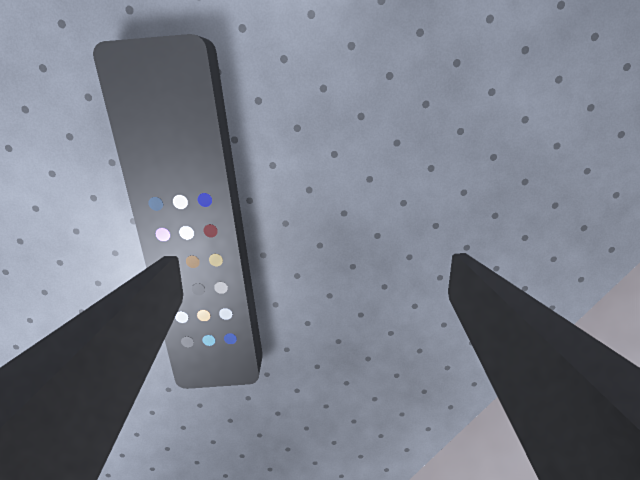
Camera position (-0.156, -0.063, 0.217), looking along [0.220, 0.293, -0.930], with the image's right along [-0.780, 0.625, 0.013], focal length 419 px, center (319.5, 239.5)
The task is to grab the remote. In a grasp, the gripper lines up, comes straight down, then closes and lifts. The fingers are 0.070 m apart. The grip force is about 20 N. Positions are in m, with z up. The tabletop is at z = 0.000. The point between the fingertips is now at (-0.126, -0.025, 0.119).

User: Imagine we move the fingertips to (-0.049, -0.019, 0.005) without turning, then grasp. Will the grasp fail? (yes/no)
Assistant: no
